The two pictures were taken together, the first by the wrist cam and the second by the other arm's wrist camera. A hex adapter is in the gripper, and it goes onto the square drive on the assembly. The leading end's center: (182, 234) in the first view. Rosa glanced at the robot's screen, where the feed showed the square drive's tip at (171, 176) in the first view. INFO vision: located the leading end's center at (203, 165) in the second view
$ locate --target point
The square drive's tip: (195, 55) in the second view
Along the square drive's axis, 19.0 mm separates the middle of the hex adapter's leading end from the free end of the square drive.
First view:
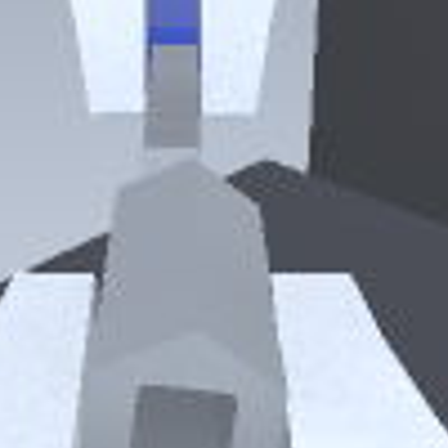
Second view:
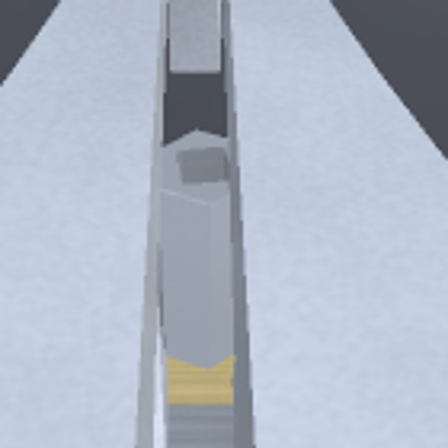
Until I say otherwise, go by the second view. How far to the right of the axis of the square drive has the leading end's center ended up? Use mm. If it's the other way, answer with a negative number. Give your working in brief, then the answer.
Leading end at (203, 165), square drive at (195, 55)
Gap along the axis ≈ 19.0 mm
Pushed straight on, it lands at (204, 56)
Its miss has a component of 9.4 px to the right
Scale that way ≈ 7.99 px/mm
Offset = 9.4 / 7.99 = 1.2 mm
Answer: 1.2

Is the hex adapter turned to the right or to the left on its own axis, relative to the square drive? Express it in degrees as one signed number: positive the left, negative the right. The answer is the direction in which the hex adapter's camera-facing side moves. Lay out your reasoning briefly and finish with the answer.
Across its leading end, its midline runs from (155, 169) to (251, 160)
Matched to the square drive, that would run from (155, 165) to (251, 165)
So it's rolled about 7° to the right
Answer: -7

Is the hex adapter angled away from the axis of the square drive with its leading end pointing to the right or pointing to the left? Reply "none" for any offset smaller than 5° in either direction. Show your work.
Leading end at (203, 165)
30 mm back along its center line: (202, 298)
If it were straight, that would be at (202, 299)
The difference has a component of 0.0 px to the left
At about 6.38 px/mm, that's 0.0 / 6.38 = 0.0 mm
Its tail end leans asin(0.0 / 30) = 0° that way
Answer: none

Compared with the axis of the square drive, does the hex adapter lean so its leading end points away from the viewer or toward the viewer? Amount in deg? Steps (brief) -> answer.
Leading end at (203, 165)
30 mm back along its center line: (202, 298)
If it were straight, that would be at (202, 299)
The difference has a component of 1.1 px away from the viewer
At about 4.9 px/mm, that's 1.1 / 4.9 = 0.2 mm
Its tail end leans asin(0.2 / 30) = 0° that way
Answer: 0°

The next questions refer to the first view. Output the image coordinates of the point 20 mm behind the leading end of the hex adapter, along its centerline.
(182, 319)

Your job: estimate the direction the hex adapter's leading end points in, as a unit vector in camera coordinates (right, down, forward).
[-0.01, -0.36, 0.93]

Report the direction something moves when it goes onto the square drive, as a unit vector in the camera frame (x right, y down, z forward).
[-0.01, -0.35, 0.94]

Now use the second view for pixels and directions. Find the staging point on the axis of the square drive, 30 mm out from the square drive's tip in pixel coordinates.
(195, 218)

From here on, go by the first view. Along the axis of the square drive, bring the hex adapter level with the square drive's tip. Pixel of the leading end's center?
(182, 175)
